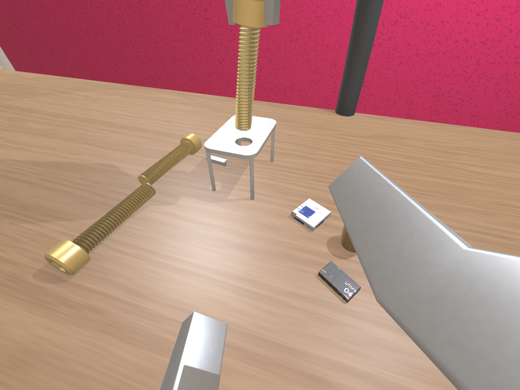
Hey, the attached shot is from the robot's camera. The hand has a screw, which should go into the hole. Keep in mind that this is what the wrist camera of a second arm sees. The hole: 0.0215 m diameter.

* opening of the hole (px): (243,141)
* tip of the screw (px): (243,127)
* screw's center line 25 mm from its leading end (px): (244,106)
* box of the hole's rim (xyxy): [235, 137, 252, 146]
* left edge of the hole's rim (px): (235,141)
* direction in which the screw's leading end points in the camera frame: [-0.13, 0.73, 0.67]
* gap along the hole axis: 18.5 mm
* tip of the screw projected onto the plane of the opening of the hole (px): (243,141)
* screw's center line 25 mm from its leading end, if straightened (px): (242,106)
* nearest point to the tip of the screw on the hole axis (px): (243,127)

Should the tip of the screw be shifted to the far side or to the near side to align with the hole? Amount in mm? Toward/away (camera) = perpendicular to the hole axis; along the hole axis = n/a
Unclear from this view: probably between 10.0 mm to the near side and 1.0 mm to the far side. I'd look again from closer, or from another side.

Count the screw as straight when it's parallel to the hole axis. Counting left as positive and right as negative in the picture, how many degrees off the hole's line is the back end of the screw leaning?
-6°

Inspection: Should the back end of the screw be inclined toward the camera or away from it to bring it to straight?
The back end should be inclined 3° away from the camera.

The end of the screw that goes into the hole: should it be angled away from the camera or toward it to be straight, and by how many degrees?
Toward the camera, 3°
